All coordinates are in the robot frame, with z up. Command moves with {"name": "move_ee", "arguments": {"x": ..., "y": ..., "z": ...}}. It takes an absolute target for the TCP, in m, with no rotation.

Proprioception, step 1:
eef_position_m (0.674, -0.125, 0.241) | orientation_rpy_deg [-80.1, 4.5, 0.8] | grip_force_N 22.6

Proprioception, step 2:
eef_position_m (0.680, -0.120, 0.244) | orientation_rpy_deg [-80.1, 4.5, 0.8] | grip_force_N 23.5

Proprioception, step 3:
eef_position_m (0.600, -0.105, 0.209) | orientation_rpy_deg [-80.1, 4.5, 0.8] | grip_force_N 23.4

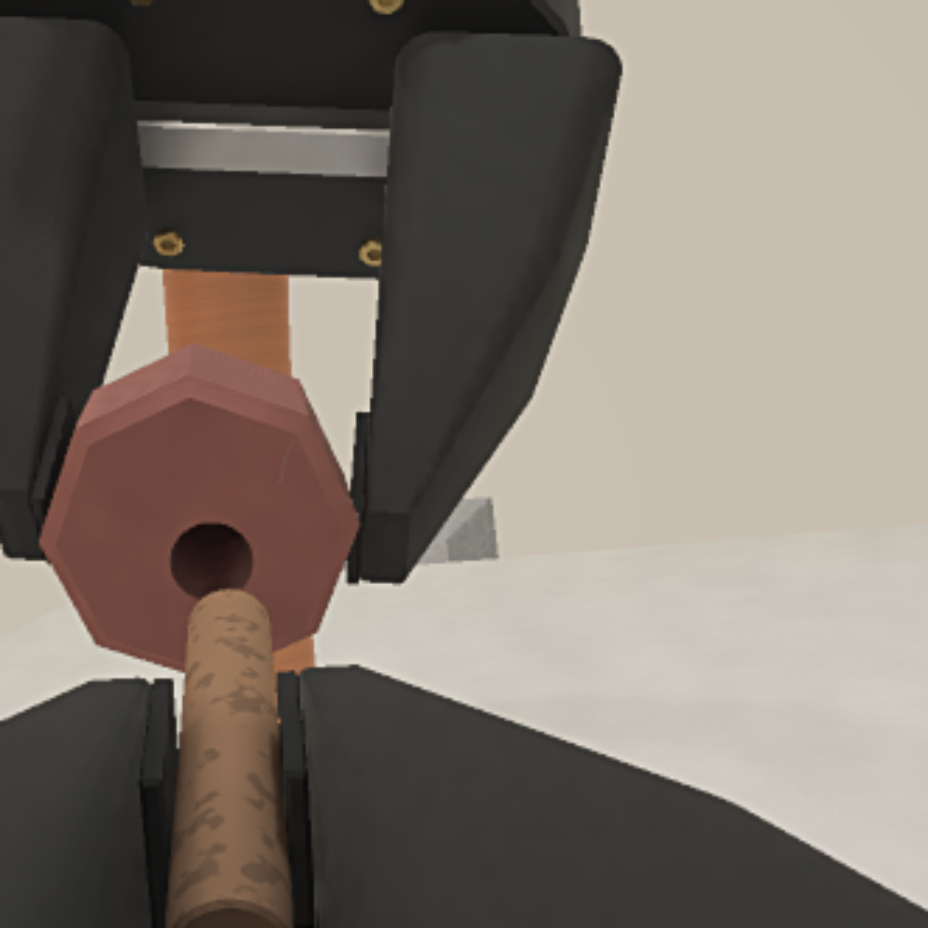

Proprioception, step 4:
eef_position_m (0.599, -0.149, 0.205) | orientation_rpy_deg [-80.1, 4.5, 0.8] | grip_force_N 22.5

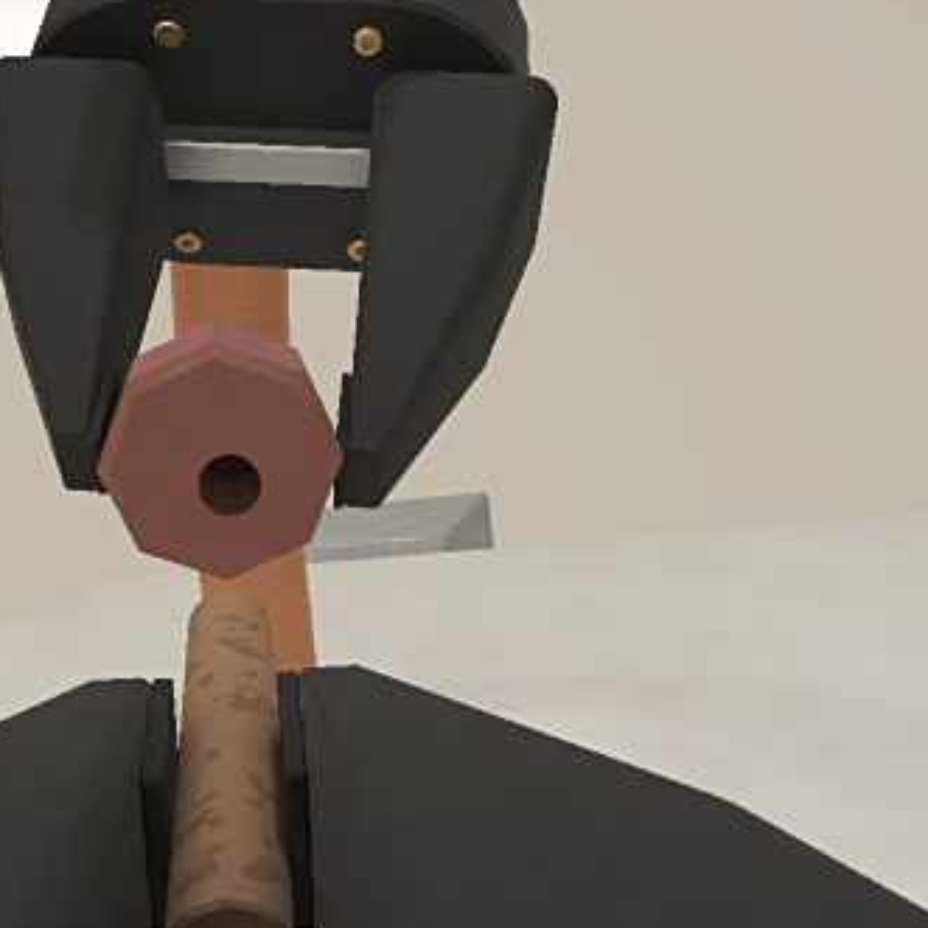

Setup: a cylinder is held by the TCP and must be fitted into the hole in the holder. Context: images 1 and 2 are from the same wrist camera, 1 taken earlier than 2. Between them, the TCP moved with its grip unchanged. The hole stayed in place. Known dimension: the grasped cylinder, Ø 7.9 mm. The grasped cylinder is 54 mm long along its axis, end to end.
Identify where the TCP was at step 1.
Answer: (0.674, -0.125, 0.241)

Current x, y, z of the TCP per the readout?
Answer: (0.599, -0.149, 0.205)
